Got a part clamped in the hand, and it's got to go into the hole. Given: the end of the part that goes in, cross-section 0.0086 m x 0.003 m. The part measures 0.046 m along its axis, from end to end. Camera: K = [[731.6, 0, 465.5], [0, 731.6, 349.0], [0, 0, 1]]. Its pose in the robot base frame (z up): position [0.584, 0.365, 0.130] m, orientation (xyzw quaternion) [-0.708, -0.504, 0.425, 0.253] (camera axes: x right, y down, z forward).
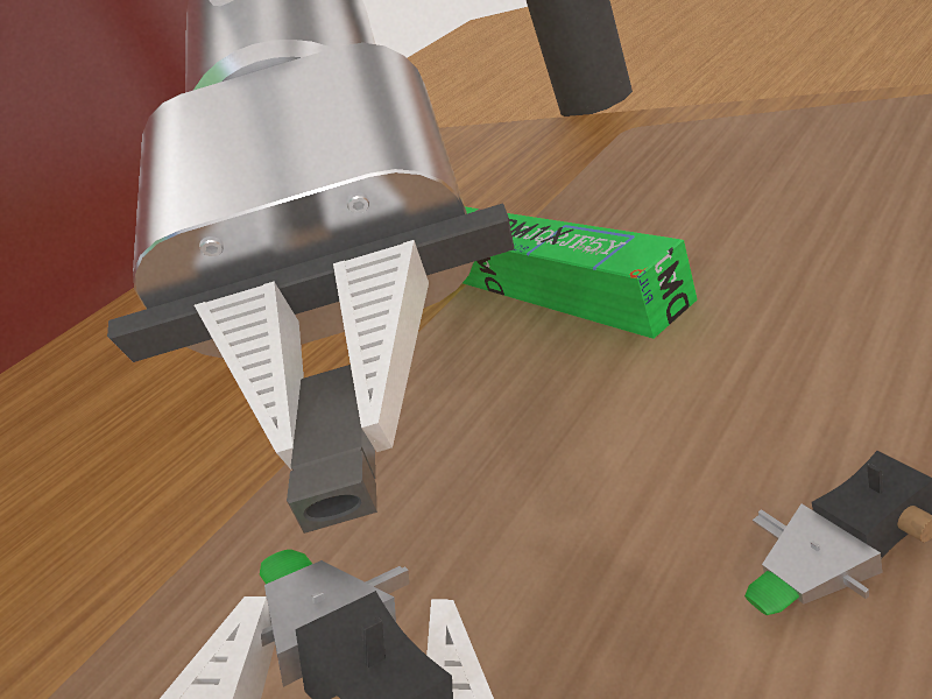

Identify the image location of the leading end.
x=277, y=557

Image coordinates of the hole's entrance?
x=332, y=508

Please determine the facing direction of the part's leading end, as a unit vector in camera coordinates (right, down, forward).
[-0.58, -0.30, 0.76]

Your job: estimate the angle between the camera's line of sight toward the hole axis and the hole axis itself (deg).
42 degrees

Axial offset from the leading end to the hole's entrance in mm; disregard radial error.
4.4 mm

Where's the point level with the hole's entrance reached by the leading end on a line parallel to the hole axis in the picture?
x=279, y=539

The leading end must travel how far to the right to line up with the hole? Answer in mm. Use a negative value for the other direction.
9.0

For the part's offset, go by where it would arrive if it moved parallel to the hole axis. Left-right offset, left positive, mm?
9.0 mm

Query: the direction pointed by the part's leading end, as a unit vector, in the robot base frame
[-0.87, -0.49, 0.05]

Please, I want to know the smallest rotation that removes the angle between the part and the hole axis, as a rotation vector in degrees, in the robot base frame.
[0, -3, -29]

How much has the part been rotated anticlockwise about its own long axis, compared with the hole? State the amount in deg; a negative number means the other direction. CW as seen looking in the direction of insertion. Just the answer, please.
-16

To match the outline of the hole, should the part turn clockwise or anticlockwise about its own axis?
Anticlockwise

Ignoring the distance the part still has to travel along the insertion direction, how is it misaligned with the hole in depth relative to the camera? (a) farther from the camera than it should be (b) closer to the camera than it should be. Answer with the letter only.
a

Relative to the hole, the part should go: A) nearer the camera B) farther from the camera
A

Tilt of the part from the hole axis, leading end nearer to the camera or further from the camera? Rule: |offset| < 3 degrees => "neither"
Further

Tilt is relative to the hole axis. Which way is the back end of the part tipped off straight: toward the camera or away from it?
The back end is tipped toward the camera.

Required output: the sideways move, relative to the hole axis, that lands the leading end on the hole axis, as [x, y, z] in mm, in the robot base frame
[0.0, 11.9, 2.5]

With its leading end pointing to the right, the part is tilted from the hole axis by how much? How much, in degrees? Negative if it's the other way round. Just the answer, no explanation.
-27

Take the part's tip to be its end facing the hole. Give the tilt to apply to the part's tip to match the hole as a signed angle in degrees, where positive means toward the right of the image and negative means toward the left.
+27°

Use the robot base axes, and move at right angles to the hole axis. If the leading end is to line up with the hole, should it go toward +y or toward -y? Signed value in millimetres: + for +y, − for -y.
11.9

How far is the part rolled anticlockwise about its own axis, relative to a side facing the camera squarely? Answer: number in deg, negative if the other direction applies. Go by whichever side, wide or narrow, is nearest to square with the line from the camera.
-22

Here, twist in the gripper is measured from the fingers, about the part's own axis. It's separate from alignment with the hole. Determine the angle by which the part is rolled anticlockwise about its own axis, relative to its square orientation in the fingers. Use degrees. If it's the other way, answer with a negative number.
2
